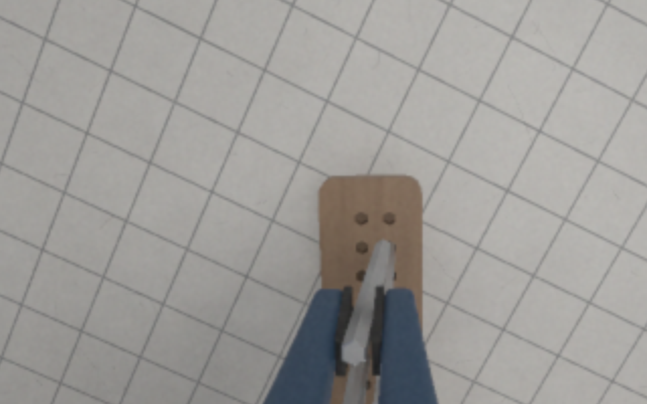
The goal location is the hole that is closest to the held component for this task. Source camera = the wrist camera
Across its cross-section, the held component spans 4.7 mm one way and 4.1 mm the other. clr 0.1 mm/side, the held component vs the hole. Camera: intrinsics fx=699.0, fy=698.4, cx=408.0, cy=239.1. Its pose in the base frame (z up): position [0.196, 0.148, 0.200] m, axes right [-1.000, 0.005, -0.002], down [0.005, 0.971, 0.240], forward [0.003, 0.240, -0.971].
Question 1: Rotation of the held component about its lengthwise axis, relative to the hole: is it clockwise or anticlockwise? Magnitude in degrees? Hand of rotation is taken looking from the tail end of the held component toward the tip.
Can't tell exactly from this view: probably between 27° clockwise and 8° anticlockwise. I'd look again from closer, or from another side.
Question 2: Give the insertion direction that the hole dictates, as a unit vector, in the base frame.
[0.00, 0.00, -1.00]
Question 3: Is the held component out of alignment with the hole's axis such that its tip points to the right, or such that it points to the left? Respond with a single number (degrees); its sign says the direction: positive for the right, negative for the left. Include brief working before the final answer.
Tip at (383, 247)
50 mm back along its center line: (369, 297)
If it were straight, that would be at (374, 306)
The difference has a component of 5.3 px to the left
At about 4.71 px/mm, that's 5.3 / 4.71 = 1.1 mm
Its tail end leans asin(1.1 / 50) = 1° that way, so its tip points to the right
Answer: 1
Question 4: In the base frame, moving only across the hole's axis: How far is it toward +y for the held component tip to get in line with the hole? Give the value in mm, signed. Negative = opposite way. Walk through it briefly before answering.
Move to the right ≈ 0.5 mm, along [-1.00, 0.01, 0.00]
Move toward the bottom of the picture ≈ 0.5 mm, along [0.01, 1.00, 0.00]
y: 0.5 × 0.01 + 0.5 × 1.0 = 0.5 mm
Answer: 0.5
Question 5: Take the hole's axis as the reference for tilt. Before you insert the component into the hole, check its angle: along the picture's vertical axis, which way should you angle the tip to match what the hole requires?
Up
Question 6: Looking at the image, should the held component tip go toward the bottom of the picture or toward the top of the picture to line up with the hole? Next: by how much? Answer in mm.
Down, 0.5 mm
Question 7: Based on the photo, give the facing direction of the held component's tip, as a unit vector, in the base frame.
[-0.02, 0.04, -1.00]
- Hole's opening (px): (389, 218)
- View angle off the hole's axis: 12°
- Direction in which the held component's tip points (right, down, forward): [0.02, -0.20, 0.98]
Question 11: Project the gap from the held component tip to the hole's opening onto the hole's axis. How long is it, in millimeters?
Can't tell exactly from nearly end-on: about 31 to 56 mm. A look from the side would help.
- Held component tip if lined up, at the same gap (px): (385, 248)
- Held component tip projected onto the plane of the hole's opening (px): (387, 217)
